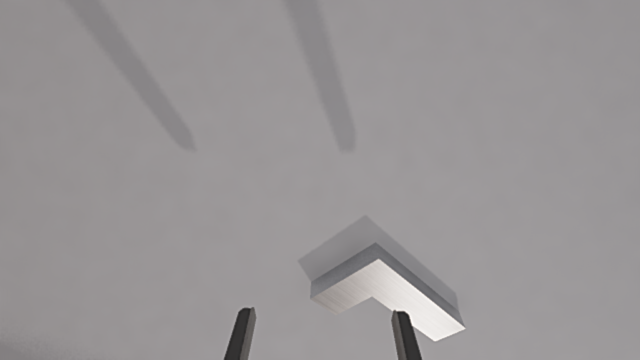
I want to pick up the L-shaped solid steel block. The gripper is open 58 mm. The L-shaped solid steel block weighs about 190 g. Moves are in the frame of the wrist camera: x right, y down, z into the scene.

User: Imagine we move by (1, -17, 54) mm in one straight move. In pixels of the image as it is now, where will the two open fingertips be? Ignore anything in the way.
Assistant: (276, 245) and (373, 247)

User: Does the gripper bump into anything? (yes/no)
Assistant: yes
